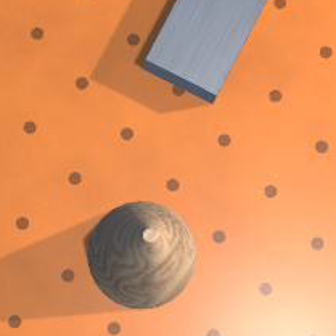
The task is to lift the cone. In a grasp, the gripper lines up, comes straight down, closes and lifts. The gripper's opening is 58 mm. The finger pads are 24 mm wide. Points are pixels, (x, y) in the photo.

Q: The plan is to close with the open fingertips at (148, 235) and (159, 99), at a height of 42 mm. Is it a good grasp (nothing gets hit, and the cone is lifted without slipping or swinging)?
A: No
